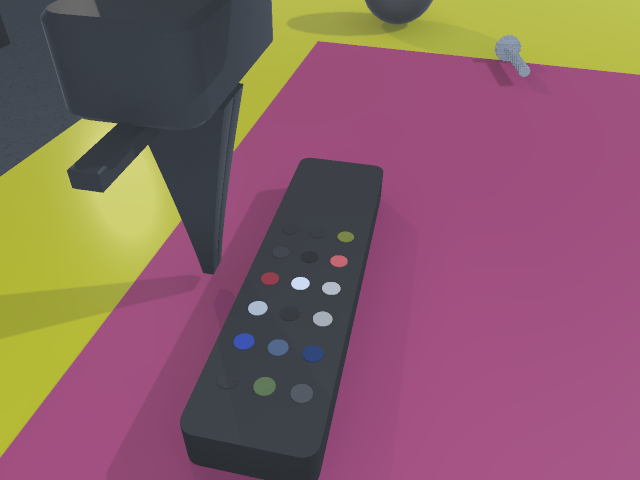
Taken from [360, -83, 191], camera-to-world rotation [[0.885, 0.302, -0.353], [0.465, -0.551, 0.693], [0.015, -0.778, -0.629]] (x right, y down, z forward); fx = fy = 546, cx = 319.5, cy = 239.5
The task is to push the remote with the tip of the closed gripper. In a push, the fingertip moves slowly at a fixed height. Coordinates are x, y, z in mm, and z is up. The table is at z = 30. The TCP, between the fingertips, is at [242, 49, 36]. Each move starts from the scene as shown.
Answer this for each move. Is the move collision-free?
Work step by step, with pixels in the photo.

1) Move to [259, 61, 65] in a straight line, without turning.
Path of the gripper's tip: [212, 268] to [257, 210]
Height above the table: 6 mm to 35 mm
Nothing is in the way.
Answer: Yes

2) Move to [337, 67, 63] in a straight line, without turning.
Path of the gripper's tip: [212, 268] to [454, 269]
Height above the table: 6 mm to 33 mm
After 18 mm, a finger hits the remote at [255, 258].
Answer: No

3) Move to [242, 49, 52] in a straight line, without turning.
Path of the gripper's tip: [212, 268] to [208, 239]
Height above the table: 6 mm to 22 mm
Nothing is in the way.
Answer: Yes

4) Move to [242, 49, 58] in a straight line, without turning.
Path of the gripper's tip: [212, 268] to [206, 227]
Height above the table: 6 mm to 28 mm
Nothing is in the way.
Answer: Yes
